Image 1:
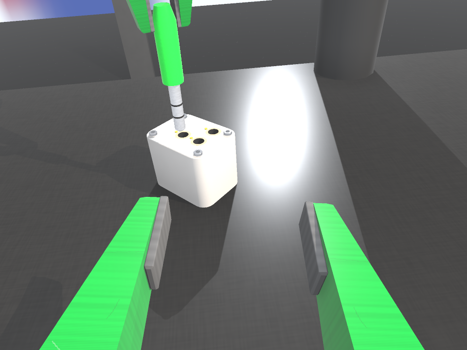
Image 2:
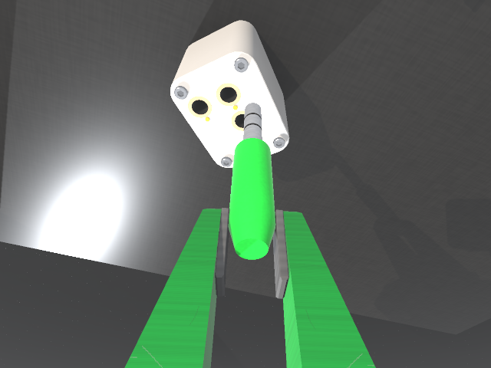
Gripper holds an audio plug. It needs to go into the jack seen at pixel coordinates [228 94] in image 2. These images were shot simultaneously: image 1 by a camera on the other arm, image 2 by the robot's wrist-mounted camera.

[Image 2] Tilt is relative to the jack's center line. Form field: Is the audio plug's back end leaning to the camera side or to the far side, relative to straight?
The back end leans 3° to the camera side.

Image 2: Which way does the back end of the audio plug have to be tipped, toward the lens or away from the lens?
Away from the lens

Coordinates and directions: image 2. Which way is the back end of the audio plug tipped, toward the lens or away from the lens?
Toward the lens

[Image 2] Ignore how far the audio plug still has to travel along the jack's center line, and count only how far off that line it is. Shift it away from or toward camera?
Away

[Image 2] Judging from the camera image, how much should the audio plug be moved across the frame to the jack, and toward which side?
10 mm toward the left

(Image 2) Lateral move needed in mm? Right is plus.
-10 mm

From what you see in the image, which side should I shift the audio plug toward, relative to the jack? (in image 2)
The left
